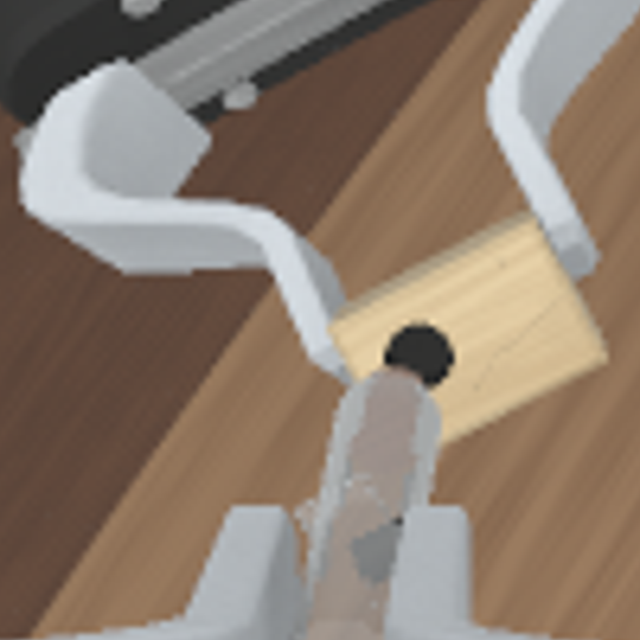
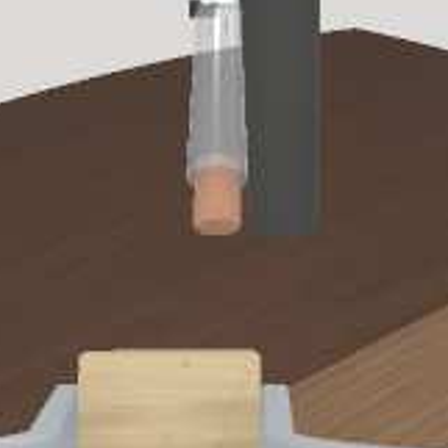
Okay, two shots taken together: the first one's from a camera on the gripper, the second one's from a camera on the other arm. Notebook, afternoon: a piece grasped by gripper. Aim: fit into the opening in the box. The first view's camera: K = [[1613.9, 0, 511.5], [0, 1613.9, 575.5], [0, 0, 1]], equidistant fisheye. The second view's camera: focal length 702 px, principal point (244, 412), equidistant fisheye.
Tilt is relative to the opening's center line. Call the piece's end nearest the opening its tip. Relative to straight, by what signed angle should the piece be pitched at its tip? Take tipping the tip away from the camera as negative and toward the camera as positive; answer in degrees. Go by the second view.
-2.2°

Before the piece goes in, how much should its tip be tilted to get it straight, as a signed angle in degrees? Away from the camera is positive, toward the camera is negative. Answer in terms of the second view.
+2.2°

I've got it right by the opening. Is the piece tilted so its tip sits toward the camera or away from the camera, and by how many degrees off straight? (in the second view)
Tip toward the camera, 2.2°

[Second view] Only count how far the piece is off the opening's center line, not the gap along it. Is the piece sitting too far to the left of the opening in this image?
No
